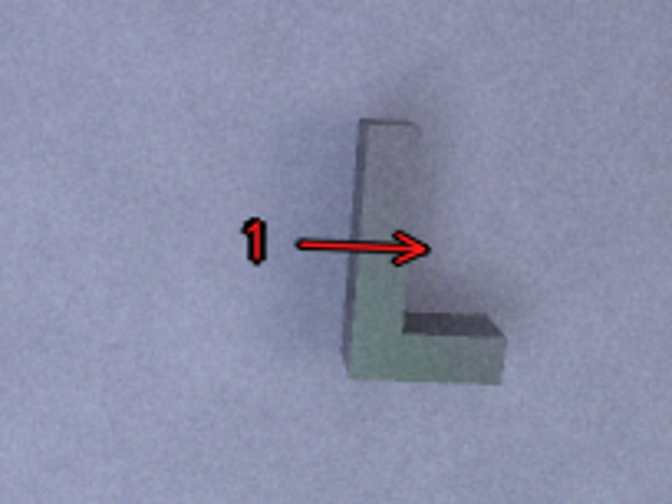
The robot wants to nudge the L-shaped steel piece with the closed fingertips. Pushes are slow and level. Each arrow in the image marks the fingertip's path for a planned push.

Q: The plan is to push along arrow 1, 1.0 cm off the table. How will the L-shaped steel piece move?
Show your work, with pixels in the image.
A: The push goes from [301, 244] to [423, 249].
In the image, it goes mostly right.
The center of mass is at [398, 279].
The push's line passes above the center of mass.
Pushing right, above the center of mass, turns it clockwise.
Answer: It slides, and turns clockwise by about 30° (seen from above).
